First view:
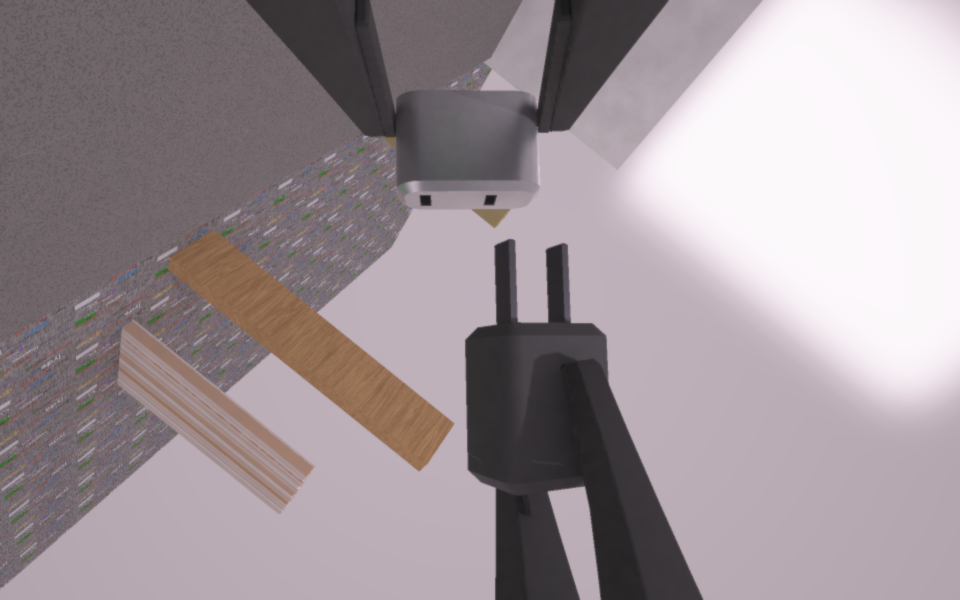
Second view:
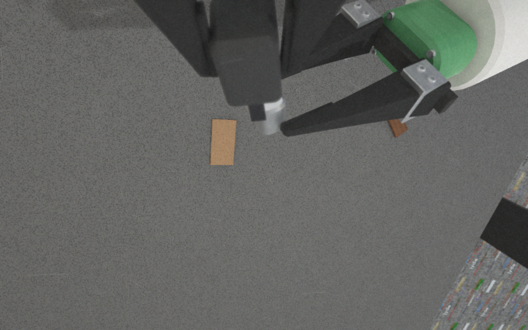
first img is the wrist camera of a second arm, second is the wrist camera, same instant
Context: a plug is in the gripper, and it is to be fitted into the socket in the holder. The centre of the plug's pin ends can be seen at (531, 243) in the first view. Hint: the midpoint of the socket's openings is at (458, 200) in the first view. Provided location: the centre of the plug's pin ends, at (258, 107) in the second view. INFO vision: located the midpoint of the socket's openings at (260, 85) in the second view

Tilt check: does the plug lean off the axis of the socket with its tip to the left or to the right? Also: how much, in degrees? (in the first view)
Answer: 0°

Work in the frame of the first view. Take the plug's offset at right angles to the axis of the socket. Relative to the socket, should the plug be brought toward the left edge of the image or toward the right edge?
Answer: It should be brought toward the left edge.

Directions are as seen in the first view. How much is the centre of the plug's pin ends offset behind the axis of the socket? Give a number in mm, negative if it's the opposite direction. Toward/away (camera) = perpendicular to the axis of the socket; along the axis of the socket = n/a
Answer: +9.3

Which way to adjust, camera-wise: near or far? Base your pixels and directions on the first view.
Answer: Near.

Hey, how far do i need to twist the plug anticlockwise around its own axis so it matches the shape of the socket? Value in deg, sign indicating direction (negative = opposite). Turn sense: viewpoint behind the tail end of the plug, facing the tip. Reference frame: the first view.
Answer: +23
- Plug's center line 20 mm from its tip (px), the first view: (534, 338)
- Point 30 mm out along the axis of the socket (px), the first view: (461, 353)
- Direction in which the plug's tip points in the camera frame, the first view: [-0.02, -0.99, 0.11]
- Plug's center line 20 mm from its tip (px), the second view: (252, 77)
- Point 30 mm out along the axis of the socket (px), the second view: (254, 37)
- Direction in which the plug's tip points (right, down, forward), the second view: [0.09, 0.41, 0.91]
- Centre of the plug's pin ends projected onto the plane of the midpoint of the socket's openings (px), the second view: (259, 116)
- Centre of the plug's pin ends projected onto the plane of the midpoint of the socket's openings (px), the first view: (529, 211)

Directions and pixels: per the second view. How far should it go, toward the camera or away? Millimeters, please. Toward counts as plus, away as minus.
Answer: -17.2 mm

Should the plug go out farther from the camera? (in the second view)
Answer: Yes

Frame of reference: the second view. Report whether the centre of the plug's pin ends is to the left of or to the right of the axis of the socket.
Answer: Left

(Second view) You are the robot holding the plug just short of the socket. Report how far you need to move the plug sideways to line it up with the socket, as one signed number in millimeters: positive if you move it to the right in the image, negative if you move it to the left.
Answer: +2.1 mm
